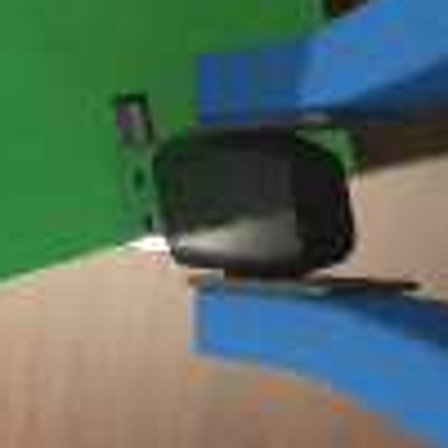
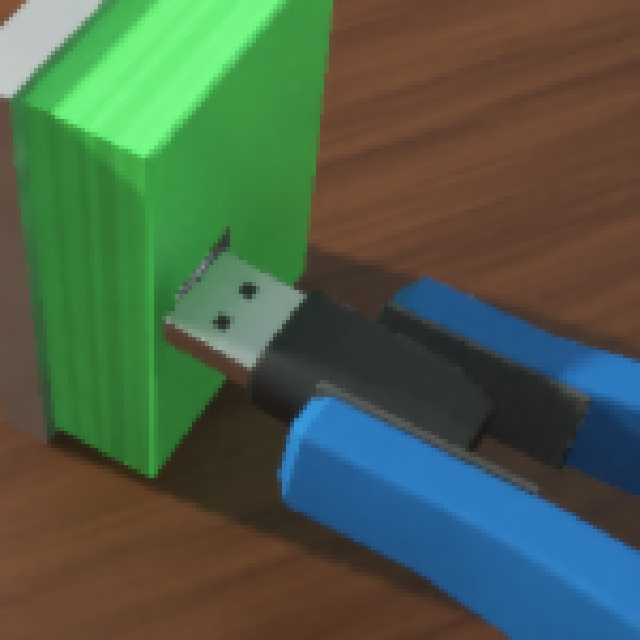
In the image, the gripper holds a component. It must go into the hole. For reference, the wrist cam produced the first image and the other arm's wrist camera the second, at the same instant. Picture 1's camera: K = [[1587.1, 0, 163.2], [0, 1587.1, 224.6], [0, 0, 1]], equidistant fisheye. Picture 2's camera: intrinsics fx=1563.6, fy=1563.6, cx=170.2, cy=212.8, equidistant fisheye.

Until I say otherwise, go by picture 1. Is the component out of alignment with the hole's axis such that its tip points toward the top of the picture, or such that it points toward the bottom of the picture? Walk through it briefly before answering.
Tip at [134, 194]
30 mm back along its center line: [286, 206]
If it were straight, that would be at [278, 192]
The difference has a component of 13.7 px toward the bottom of the picture
At about 9.7 px/mm, that's 13.7 / 9.7 = 1.4 mm
Its tail end leans asin(1.4 / 30) = 3° that way, so its tip points toward the top of the picture
Answer: Up

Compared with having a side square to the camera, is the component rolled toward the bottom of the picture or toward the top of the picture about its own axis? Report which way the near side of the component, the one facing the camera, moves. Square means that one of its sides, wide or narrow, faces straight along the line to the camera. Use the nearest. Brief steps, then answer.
Across its tip, its midline runs from [124, 145] to [144, 243]
Square to the camera, that would run from [138, 144] to [130, 245]
So it's rolled about 18° toward the bottom of the picture
Answer: Down

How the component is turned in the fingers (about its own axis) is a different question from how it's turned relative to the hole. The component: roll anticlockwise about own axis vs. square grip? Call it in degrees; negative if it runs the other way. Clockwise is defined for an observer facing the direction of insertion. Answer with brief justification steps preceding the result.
Across its tip, its midline runs from [124, 145] to [144, 243]
Square in the fingers, that would run from [135, 144] to [133, 245]
So it's rolled about 14° anticlockwise
Answer: +14

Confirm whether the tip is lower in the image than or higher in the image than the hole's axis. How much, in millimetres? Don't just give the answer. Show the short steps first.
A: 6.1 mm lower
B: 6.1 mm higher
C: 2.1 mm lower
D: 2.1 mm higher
Tip at [134, 194], hole at [139, 143]
Gap along the axis ≈ 1.9 mm
Pushed straight in, it lands at [126, 195]
Its miss has a component of 51.0 px toward the bottom of the picture
Scale that way ≈ 8.31 px/mm
Offset = 51.0 / 8.31 = 6.1 mm
Answer: A

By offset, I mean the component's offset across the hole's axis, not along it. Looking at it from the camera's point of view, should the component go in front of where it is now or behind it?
behind

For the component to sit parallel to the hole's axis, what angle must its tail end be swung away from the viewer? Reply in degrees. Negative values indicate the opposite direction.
-2
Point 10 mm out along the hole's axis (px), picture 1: [182, 140]
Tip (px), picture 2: [192, 294]
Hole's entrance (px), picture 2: [203, 271]
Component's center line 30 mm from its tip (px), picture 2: [420, 422]
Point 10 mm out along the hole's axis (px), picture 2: [277, 307]
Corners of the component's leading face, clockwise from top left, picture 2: [222, 248], [221, 271], [162, 340], [162, 317]
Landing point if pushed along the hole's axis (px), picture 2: [178, 287]
